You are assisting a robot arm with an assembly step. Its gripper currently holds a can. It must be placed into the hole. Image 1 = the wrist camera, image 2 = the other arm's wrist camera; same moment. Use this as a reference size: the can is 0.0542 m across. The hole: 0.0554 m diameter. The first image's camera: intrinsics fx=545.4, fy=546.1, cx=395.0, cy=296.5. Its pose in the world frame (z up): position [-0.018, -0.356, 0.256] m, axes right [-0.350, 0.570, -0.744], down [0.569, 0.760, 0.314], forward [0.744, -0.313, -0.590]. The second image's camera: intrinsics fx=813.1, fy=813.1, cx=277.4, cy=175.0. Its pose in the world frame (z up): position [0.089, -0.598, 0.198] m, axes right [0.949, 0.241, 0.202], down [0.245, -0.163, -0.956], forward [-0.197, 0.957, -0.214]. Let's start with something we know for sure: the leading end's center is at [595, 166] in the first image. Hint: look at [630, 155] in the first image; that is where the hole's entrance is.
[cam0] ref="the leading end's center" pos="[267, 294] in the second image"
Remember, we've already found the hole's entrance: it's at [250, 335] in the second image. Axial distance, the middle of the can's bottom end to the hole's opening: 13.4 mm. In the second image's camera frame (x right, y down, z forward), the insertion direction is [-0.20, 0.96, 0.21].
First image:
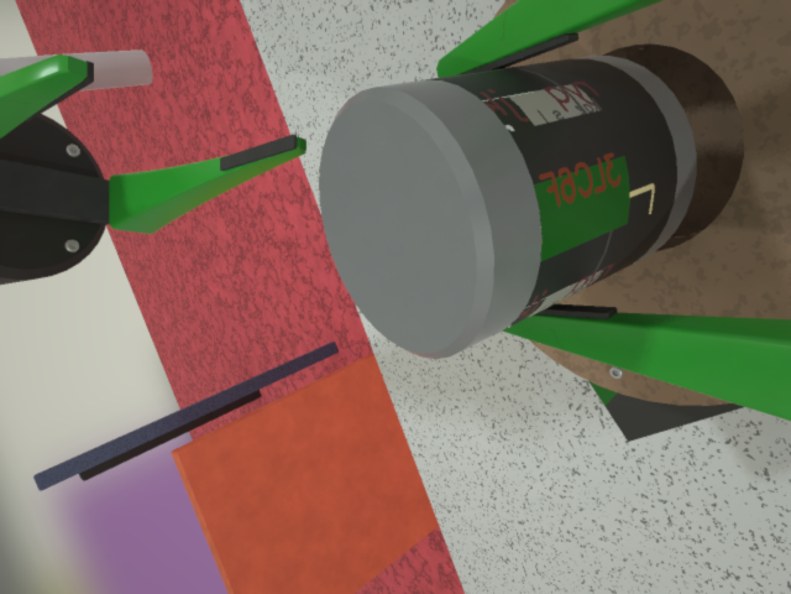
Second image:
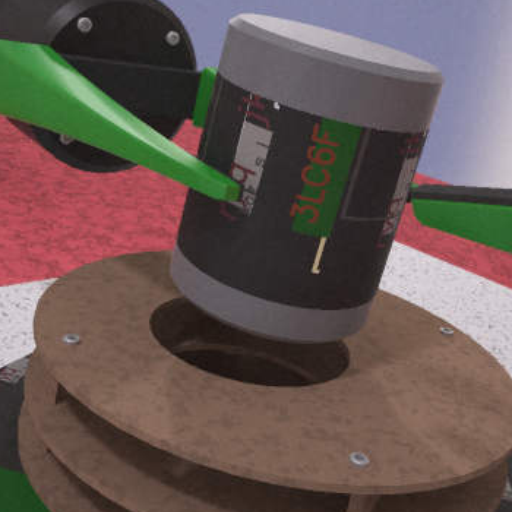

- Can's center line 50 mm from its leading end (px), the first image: [456, 211]
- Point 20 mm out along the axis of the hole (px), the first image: [591, 168]
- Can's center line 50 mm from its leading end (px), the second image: [318, 116]
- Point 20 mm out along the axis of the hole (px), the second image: [265, 267]
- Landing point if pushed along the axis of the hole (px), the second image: [257, 340]
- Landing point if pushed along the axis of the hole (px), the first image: [620, 158]
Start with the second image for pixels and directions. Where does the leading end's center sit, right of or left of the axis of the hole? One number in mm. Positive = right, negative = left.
2.1
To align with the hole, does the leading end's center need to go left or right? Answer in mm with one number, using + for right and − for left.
-2.1
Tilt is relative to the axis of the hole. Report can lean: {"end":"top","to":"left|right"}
{"end":"top","to":"right"}
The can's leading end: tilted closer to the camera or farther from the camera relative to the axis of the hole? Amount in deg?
Farther, 3.2 degrees
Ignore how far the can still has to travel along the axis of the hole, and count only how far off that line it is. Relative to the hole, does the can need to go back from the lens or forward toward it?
Back from the lens, 1.9 mm.
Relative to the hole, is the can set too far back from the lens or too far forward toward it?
Too far forward toward the lens, 1.9 mm.
